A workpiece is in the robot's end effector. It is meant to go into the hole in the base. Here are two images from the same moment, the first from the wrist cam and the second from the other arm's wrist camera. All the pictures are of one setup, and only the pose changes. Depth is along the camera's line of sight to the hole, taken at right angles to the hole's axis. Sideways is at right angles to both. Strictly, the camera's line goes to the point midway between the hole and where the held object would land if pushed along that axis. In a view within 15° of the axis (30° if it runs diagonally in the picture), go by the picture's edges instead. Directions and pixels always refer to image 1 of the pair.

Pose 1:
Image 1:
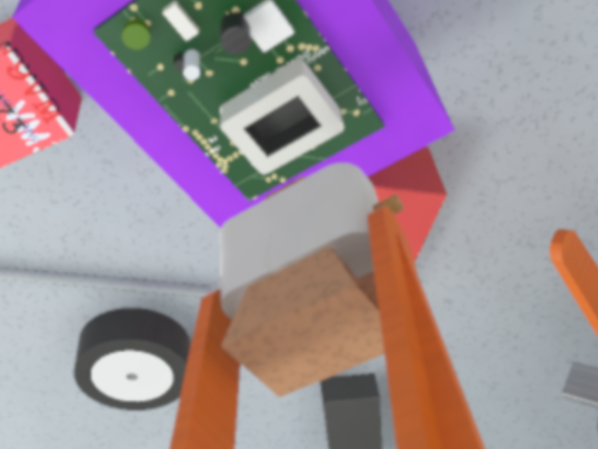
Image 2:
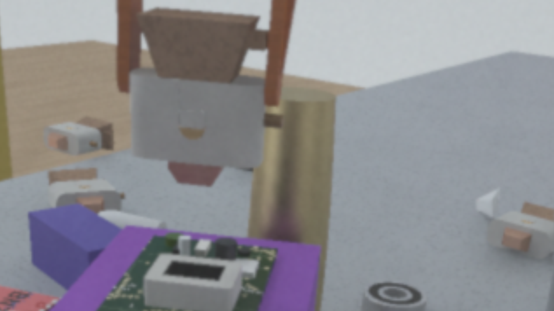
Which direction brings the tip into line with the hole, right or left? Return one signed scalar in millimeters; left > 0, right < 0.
0.0

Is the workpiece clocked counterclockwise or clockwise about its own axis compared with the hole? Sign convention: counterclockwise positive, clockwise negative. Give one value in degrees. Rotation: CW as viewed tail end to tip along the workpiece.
0
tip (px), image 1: (292, 194)
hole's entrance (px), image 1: (282, 127)

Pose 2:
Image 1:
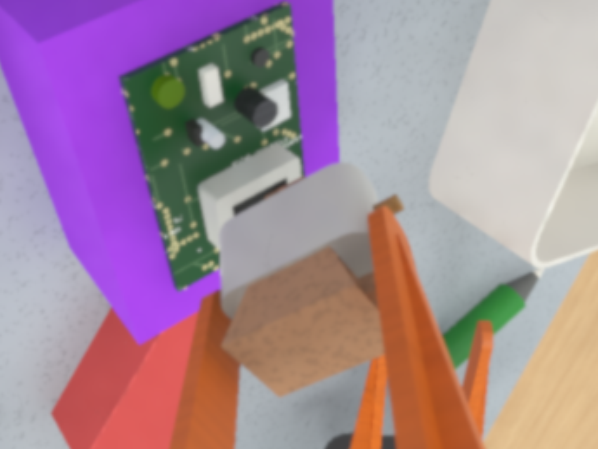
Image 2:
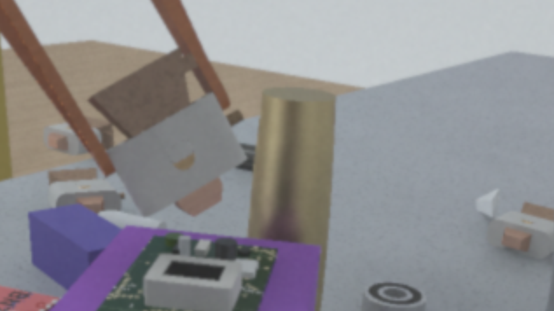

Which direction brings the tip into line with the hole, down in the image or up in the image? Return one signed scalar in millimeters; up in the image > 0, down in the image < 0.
-7.3

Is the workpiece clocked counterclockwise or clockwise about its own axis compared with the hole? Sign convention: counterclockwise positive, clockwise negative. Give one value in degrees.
+28
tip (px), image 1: (292, 194)
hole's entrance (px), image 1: (262, 208)
